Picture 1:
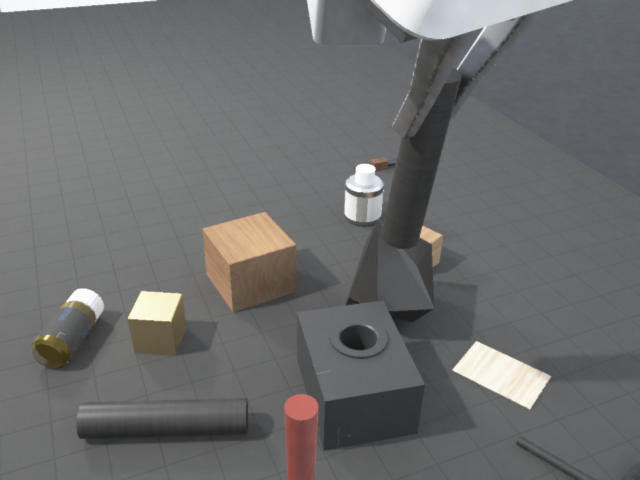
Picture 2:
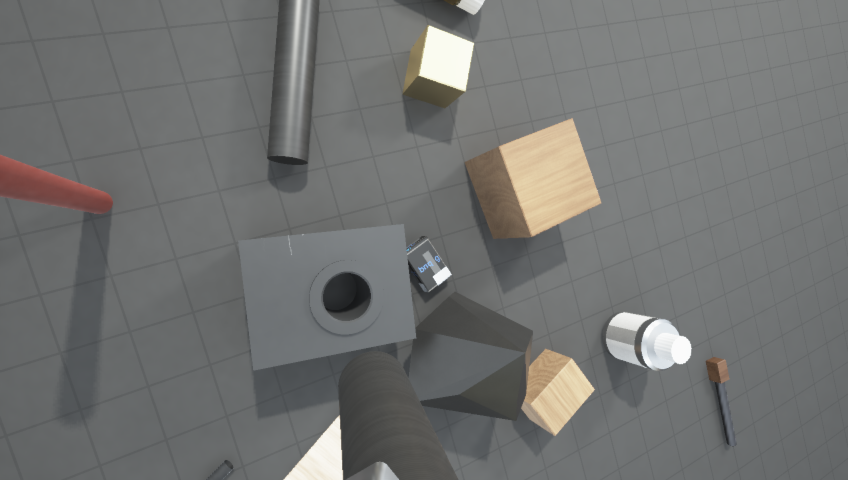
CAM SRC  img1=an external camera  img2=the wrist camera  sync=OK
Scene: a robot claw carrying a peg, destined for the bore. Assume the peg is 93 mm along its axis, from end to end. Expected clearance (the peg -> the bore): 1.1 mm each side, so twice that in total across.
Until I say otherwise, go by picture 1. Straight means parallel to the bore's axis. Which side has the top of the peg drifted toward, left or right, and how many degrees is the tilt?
Right, 6°
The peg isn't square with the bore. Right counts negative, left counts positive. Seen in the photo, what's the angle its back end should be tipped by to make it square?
6°
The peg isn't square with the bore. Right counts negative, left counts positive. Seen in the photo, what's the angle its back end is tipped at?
-6°
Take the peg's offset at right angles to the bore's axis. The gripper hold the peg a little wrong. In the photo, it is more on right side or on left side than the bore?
Right side
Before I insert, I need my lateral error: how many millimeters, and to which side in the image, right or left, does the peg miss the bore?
18 mm, right
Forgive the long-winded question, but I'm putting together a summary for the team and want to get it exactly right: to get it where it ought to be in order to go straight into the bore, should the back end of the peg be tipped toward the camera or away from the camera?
Away
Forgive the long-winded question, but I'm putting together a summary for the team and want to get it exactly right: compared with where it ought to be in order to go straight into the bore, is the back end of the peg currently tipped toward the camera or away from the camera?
Toward
